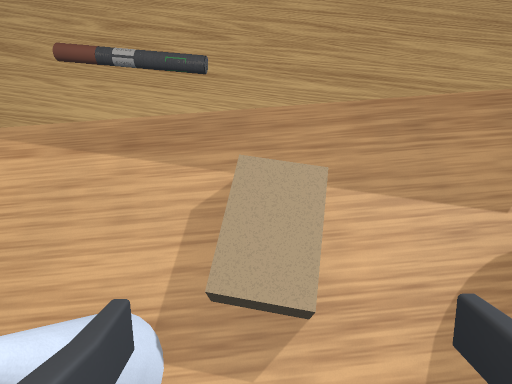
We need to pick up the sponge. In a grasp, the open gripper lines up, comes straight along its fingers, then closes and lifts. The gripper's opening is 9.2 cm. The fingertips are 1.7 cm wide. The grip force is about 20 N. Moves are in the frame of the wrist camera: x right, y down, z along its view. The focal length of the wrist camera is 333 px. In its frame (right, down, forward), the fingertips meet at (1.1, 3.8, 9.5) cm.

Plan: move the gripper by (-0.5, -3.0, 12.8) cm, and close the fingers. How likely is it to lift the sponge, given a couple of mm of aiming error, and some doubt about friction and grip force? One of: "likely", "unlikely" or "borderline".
likely

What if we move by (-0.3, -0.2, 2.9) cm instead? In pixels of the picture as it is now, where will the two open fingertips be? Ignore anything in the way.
(153, 288) and (399, 284)
